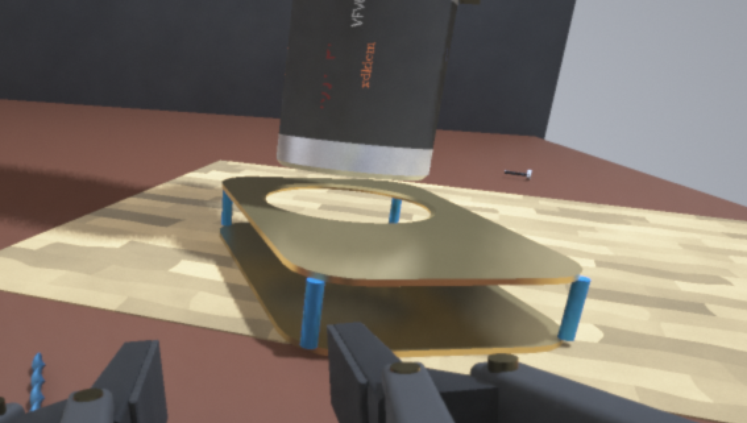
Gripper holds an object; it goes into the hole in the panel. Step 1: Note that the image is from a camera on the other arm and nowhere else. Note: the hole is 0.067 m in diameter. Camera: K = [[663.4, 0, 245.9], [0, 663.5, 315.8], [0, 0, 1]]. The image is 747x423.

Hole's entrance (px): (347, 201)
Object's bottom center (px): (350, 170)
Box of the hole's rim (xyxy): [266, 184, 430, 221]
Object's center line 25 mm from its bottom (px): (359, 105)
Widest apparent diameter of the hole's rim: 165 px
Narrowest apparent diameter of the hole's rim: 34 px
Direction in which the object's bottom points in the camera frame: [-0.09, 0.95, 0.30]
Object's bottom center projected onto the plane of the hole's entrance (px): (346, 202)
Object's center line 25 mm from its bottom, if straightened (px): (358, 105)
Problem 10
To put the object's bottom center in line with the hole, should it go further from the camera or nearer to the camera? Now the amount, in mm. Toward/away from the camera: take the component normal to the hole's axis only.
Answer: Can't tell exactly from this view: probably between 1 mm nearer and 11 mm further. I'd look again from closer, or from another side.
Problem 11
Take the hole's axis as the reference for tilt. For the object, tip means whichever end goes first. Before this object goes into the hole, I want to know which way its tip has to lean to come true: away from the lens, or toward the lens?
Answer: Away from the lens
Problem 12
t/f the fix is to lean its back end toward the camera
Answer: true
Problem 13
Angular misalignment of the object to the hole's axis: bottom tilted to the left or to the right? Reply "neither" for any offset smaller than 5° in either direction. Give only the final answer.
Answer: neither
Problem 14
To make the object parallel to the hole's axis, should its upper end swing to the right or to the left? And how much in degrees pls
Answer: 1° left
